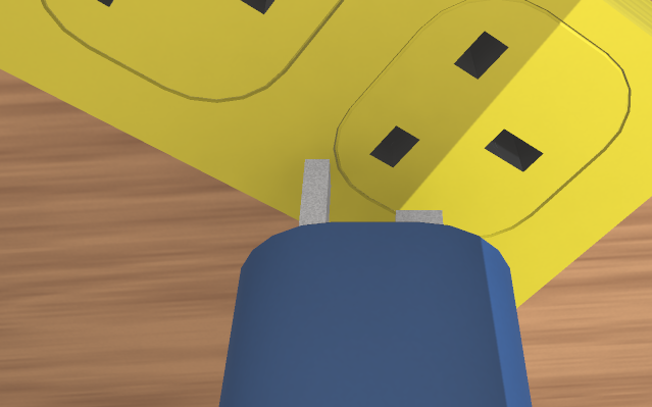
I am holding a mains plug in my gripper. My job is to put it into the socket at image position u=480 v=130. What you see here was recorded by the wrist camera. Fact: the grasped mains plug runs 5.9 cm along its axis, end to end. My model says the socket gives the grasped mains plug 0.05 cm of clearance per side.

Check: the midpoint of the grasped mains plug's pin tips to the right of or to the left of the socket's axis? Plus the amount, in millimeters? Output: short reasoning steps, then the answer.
Tip at (375, 216), socket at (480, 130)
Gap along the axis ≈ 1.7 mm
Pushed straight in, it lands at (375, 209)
Its miss has a component of 115.5 px to the left
Scale that way ≈ 5.86 px/mm
Offset = 115.5 / 5.86 = 19.7 mm
=> 19.7 mm left
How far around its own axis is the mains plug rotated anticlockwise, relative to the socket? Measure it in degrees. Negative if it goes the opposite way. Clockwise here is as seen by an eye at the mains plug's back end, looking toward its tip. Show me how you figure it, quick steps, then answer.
Across its tip, its midline runs from (309, 216) to (441, 216)
Matched to the socket, that would run from (321, 188) to (426, 242)
So it's rolled about 37° anticlockwise
=> 37
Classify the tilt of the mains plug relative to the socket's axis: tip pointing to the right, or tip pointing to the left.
right
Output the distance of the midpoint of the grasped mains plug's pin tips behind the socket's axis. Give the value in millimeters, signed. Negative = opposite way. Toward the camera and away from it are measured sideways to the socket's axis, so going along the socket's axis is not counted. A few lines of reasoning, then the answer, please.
Tip at (375, 216), socket at (480, 130)
Gap along the axis ≈ 1.7 mm
Pushed straight in, it lands at (375, 209)
Its miss has a component of 64.3 px away from the viewer
Scale that way ≈ 4.51 px/mm
Offset = 64.3 / 4.51 = 14.3 mm
=> 14.3
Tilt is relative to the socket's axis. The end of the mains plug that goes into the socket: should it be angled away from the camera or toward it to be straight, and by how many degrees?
Away from the camera, 4°
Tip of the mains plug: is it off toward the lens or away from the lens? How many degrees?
Toward the lens, 4°
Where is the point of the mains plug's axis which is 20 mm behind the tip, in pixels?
(375, 310)
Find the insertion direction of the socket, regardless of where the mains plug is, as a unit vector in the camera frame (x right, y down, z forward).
[-0.04, -0.57, 0.82]
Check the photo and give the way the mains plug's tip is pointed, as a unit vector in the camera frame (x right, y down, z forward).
[0.00, -0.63, 0.78]
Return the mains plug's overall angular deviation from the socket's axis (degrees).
5
